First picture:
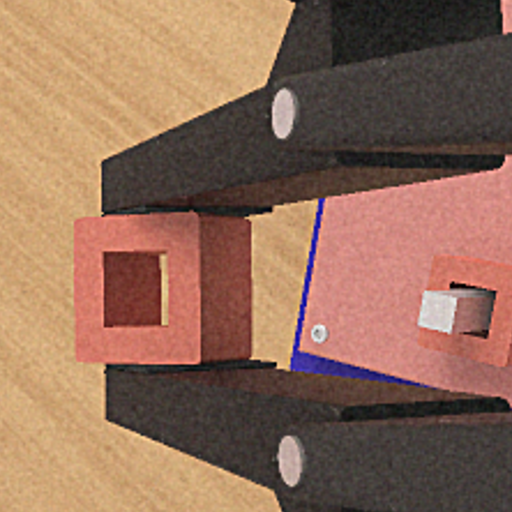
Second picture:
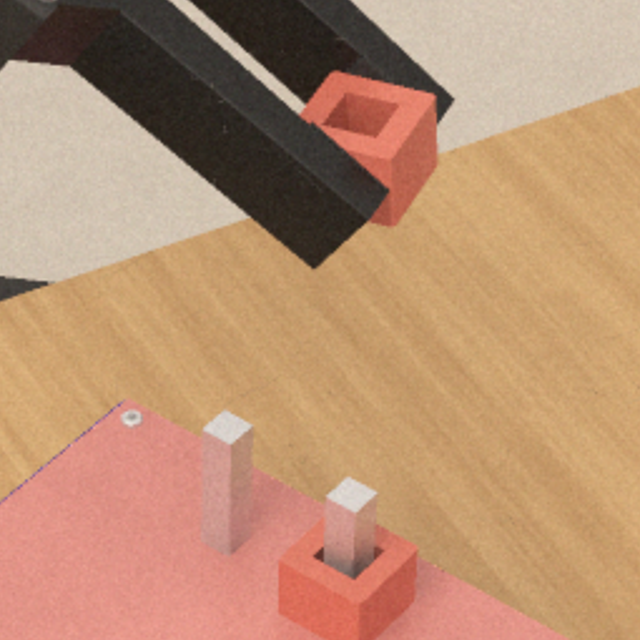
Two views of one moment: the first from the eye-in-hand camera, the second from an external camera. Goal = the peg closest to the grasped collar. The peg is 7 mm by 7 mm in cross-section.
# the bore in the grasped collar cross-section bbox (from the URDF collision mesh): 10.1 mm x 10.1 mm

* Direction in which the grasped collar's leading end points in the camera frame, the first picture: [0.52, 0.02, 0.85]
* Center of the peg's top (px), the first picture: x=437, y=311
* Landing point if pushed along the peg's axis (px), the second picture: x=349, y=515
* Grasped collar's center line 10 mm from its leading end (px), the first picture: x=154, y=289
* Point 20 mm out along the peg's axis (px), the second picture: x=355, y=418
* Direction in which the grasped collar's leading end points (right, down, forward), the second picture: [-0.01, 0.76, 0.65]

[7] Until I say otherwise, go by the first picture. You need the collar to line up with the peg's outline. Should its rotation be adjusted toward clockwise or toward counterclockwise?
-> It should be adjusted toward clockwise.

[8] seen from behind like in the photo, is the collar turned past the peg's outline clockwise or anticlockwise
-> anticlockwise
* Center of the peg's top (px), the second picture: x=351, y=494

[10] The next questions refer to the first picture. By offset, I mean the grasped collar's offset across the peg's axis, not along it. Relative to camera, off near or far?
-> Far
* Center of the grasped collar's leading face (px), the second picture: x=365, y=183

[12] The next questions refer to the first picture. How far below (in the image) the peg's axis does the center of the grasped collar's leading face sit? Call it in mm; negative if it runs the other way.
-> -5.3

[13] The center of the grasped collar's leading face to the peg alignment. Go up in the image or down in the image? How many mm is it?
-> Down, 5.3 mm
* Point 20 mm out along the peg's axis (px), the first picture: x=392, y=314
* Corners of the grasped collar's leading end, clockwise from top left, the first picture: x=132, y=223, x=252, y=217, x=254, y=359, x=133, y=357
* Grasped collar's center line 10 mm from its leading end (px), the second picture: x=362, y=137
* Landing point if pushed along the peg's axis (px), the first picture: x=427, y=285
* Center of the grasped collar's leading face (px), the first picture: x=191, y=289

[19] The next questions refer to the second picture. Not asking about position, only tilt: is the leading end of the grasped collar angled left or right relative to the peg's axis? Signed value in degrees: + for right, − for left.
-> +4.7

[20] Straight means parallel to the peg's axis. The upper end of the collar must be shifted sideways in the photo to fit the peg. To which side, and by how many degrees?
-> Right, 4.7°
